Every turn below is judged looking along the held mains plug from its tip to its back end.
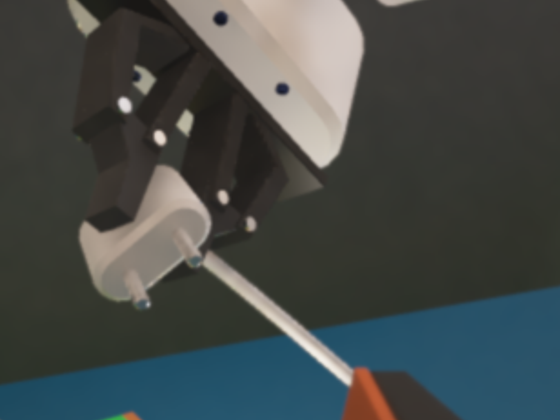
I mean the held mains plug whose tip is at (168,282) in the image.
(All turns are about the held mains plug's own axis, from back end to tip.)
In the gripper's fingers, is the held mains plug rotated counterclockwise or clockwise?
clockwise
